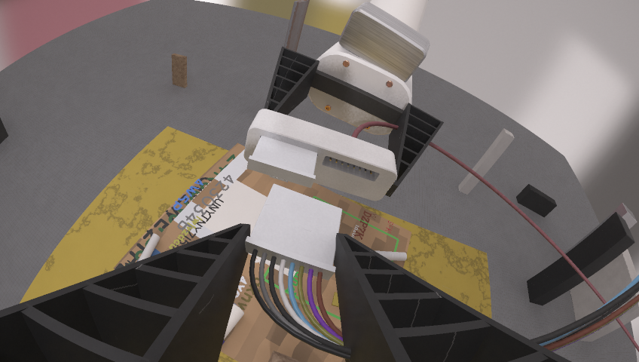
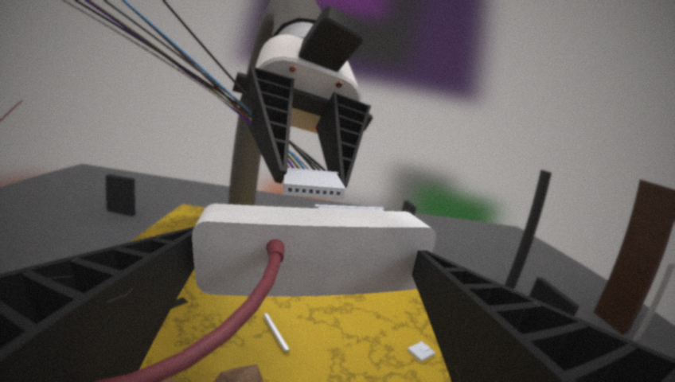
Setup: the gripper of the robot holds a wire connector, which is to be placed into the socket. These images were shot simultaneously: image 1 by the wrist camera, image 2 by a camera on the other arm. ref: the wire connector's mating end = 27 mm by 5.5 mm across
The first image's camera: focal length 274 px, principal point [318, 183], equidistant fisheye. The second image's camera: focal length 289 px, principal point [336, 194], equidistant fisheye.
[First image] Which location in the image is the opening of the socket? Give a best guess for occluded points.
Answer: [351, 169]

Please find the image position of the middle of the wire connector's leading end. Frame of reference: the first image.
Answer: [306, 200]

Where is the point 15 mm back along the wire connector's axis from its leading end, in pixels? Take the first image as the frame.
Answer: [297, 231]

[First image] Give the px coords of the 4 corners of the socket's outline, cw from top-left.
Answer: [325, 155], [380, 173], [374, 181], [321, 164]

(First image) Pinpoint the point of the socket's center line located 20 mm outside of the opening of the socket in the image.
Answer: [349, 201]

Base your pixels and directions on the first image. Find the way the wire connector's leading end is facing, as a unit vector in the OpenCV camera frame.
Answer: [0.17, -0.64, 0.75]

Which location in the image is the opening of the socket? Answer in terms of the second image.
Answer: [272, 226]

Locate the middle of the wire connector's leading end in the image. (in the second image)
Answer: [314, 191]

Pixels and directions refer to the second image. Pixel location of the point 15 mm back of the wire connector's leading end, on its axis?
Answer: [311, 182]

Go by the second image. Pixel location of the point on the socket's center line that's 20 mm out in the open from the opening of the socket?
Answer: [270, 207]

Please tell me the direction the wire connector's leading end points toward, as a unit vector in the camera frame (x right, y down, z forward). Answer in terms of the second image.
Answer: [0.16, 0.31, -0.94]

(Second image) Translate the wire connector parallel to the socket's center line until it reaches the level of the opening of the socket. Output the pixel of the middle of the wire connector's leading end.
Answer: [330, 215]

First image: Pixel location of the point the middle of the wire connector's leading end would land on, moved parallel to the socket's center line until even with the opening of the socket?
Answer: [316, 149]

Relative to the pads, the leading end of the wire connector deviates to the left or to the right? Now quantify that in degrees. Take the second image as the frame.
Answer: 9° left

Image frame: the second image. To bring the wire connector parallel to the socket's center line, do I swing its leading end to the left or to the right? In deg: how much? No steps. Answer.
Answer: 6° right

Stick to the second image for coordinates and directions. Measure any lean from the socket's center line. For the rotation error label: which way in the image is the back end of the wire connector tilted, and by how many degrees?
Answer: Right, 6°

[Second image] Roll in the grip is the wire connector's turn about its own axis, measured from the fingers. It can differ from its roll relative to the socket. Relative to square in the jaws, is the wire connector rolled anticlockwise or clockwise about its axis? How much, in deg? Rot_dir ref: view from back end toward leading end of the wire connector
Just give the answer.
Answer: 11° clockwise

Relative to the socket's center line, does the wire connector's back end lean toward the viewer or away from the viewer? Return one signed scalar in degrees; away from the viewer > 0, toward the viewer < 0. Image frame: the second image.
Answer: -1
